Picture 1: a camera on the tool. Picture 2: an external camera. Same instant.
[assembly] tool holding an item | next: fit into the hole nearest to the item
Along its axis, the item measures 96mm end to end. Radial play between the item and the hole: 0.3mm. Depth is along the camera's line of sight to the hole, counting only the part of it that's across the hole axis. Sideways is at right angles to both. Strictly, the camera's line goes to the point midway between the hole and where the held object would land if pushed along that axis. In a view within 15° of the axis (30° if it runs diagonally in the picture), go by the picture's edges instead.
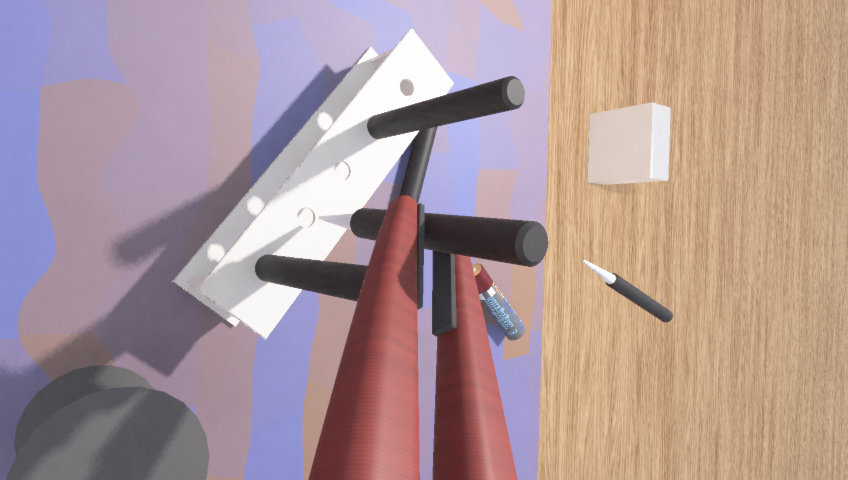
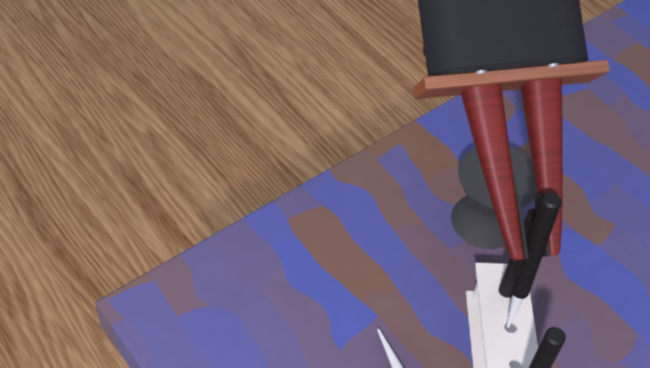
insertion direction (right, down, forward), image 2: [-0.06, 0.62, 0.78]
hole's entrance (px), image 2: (510, 327)
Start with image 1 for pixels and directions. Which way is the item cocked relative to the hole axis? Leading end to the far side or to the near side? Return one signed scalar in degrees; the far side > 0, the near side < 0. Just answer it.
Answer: +3
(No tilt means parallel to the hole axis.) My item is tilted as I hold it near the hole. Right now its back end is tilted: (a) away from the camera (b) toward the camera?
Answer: b
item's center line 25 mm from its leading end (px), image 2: (518, 297)
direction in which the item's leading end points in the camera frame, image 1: [-0.56, -0.09, 0.82]
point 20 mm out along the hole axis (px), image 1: (335, 216)
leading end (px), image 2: (508, 326)
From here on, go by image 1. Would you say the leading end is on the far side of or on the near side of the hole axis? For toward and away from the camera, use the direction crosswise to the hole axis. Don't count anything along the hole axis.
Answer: far side
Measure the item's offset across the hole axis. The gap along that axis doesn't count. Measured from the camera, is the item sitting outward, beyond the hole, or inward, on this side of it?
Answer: Outward
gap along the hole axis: 3.9 mm
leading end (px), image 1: (320, 217)
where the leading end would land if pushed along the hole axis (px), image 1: (314, 217)
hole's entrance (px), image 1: (306, 217)
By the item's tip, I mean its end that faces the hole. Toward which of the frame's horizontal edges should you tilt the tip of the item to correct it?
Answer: Toward the bottom edge
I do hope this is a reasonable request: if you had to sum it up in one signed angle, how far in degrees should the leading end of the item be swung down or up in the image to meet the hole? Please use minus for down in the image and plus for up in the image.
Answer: -3°
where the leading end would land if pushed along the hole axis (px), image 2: (506, 330)
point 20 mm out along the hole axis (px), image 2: (519, 307)
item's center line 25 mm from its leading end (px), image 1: (355, 222)
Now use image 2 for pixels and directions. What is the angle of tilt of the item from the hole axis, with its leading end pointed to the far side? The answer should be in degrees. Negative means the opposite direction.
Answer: -4
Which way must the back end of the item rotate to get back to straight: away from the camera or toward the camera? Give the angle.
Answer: Toward the camera, 4°
